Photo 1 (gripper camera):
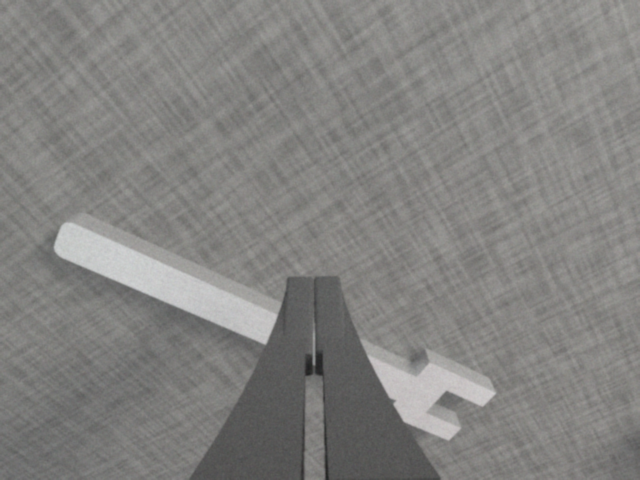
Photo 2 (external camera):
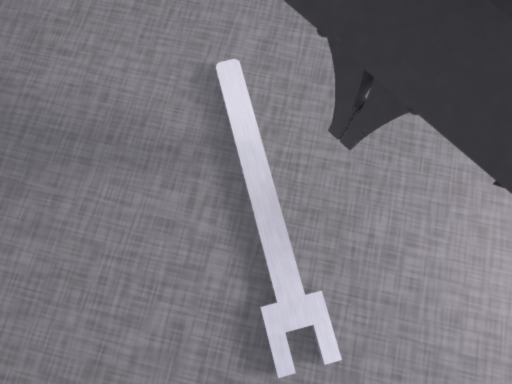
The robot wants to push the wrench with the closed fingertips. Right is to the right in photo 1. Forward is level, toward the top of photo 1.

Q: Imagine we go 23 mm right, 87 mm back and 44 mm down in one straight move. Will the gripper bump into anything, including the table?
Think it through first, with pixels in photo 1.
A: Path of the gripper's tip: (313, 286) to (365, 393)
Height above the table: 41 mm to -4 mm
After 72 mm, a finger hits the wrench at (339, 367).
Answer: Yes
